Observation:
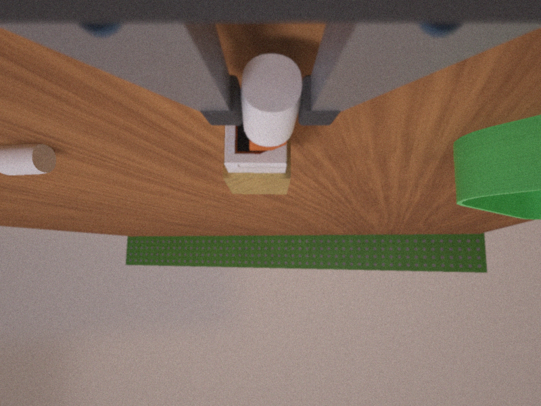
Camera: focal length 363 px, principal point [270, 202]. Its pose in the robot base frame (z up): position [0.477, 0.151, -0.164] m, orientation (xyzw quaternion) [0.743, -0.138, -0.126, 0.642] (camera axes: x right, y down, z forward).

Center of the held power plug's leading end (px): [267, 130]
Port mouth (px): [255, 130]
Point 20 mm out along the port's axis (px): [253, 110]
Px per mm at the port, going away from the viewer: 2.5
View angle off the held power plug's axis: 21.5 deg
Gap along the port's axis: 0.6 mm
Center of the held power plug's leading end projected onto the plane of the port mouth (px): [267, 131]

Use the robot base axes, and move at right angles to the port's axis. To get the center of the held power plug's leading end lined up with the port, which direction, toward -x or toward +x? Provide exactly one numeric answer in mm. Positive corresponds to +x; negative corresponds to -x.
-4.3

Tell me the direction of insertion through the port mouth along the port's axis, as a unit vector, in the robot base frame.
[-0.37, -0.93, 0.00]

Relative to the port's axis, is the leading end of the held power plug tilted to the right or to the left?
Left

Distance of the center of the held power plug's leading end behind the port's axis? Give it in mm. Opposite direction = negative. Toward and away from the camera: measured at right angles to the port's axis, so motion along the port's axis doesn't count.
-0.5

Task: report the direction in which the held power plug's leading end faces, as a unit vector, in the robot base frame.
[-0.40, -0.92, 0.04]

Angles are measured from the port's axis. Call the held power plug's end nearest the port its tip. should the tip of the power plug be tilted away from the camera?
yes

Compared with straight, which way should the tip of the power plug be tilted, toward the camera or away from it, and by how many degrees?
Away from the camera, 1.8°
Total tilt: 3.0 deg
